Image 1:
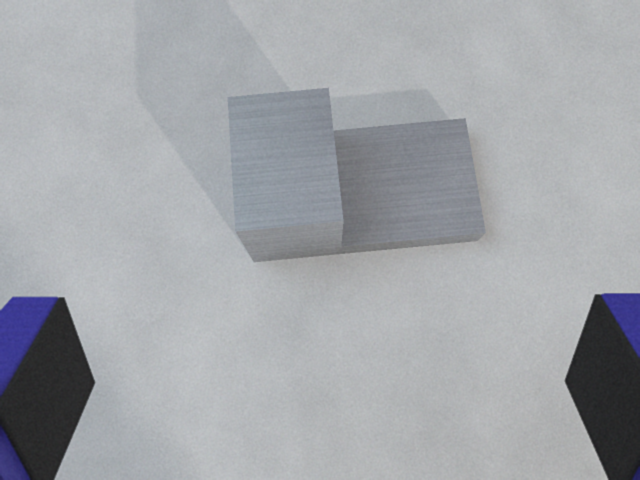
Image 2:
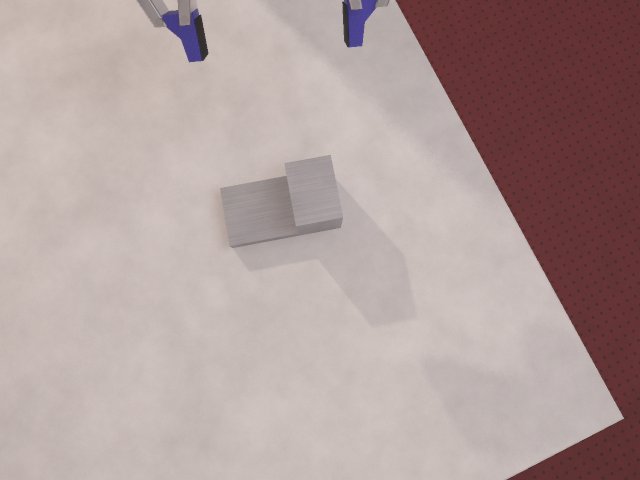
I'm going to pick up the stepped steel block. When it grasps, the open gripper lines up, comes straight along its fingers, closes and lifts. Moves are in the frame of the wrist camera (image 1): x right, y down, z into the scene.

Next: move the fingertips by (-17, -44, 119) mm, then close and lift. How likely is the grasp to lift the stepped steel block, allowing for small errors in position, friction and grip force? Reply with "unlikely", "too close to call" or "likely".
likely

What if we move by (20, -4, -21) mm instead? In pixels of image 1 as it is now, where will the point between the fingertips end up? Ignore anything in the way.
(471, 341)

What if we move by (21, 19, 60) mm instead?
(399, 368)

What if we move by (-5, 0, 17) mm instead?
(301, 326)

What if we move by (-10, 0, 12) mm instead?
(279, 330)

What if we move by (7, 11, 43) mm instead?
(352, 351)

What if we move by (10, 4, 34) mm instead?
(367, 331)
